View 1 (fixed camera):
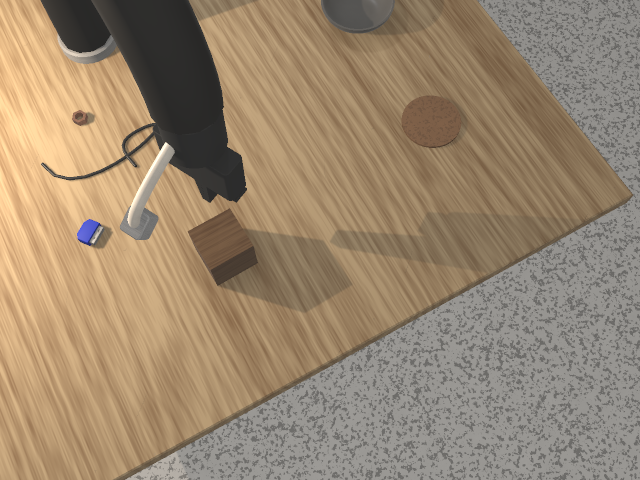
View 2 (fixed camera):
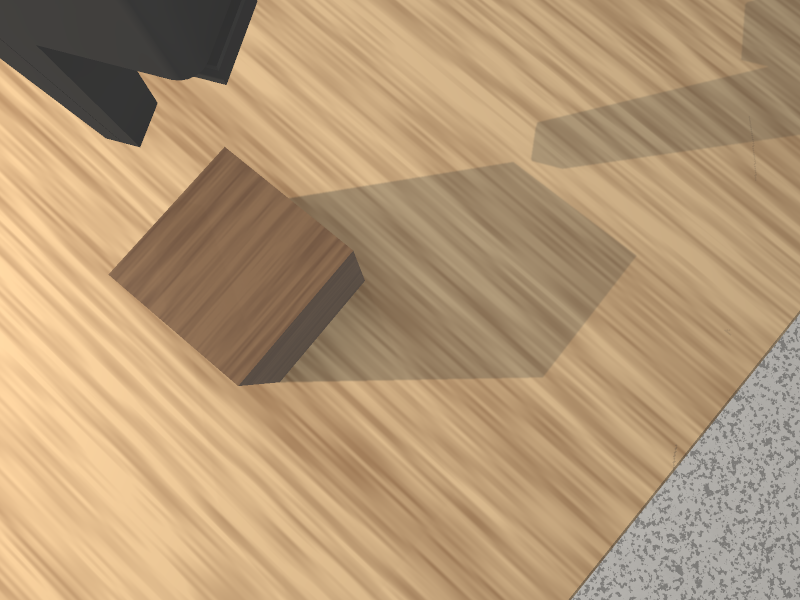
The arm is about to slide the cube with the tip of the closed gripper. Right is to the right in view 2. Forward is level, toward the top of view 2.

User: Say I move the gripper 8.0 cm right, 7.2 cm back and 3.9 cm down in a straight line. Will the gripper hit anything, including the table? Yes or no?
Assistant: Yes
